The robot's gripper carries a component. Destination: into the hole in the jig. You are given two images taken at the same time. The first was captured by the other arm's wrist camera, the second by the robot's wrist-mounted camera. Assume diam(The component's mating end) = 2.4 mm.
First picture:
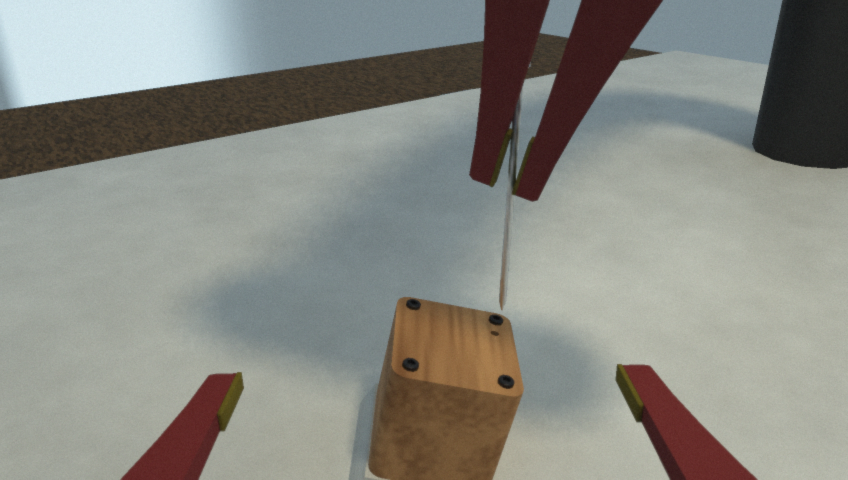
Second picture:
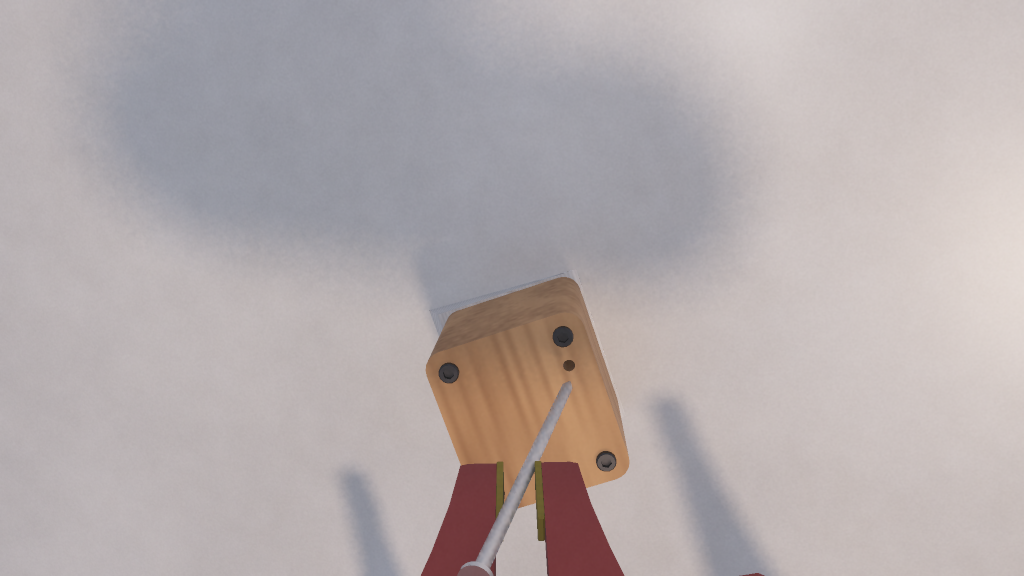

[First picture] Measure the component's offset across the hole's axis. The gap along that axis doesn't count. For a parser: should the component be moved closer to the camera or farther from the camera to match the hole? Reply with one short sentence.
It should be moved farther from the camera.
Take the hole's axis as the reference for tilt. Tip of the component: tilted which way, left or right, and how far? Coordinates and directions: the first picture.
11° to the right
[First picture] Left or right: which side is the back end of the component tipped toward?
Left
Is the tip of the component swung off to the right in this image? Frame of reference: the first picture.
Yes.
